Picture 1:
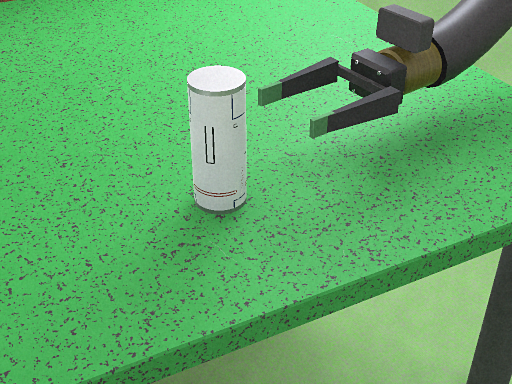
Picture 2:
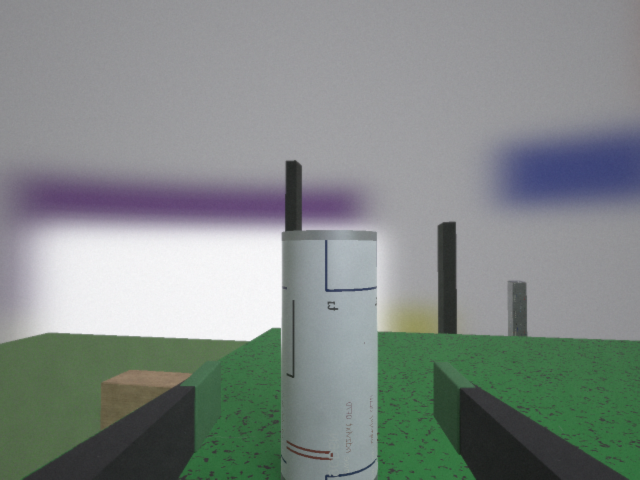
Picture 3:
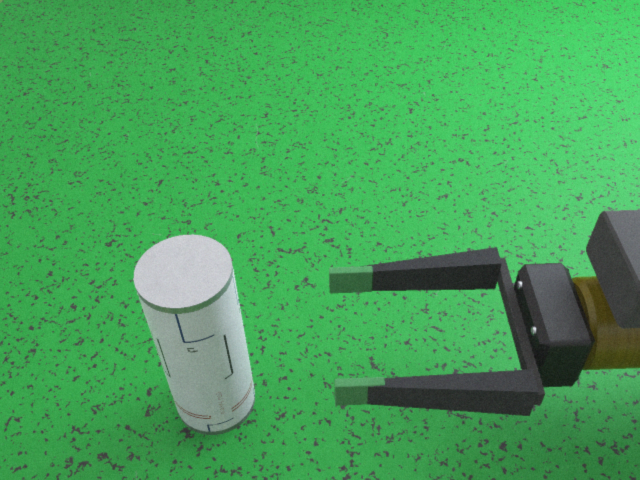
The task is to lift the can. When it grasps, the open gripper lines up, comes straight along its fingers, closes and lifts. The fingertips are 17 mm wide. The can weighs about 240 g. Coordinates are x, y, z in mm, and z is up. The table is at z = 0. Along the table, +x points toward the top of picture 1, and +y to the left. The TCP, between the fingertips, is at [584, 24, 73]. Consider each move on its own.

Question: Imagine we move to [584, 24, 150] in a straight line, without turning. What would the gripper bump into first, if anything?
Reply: Nothing

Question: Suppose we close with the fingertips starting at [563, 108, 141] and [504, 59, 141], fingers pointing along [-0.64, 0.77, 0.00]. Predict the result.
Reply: It's held firmly, and lifts cleanly.

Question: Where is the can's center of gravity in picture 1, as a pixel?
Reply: [218, 142]

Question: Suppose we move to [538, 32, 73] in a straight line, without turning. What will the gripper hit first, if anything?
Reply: Nothing

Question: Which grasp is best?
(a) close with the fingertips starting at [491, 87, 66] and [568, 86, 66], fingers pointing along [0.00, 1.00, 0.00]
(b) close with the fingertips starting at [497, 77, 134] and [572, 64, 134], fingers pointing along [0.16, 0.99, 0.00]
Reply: (a)

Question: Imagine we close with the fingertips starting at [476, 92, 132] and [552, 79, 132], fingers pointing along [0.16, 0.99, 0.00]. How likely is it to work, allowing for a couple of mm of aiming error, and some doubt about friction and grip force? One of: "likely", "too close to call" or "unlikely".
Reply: unlikely

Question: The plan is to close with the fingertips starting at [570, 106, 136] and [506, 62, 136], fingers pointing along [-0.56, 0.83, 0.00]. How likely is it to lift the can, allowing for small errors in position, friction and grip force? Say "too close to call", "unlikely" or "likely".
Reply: likely
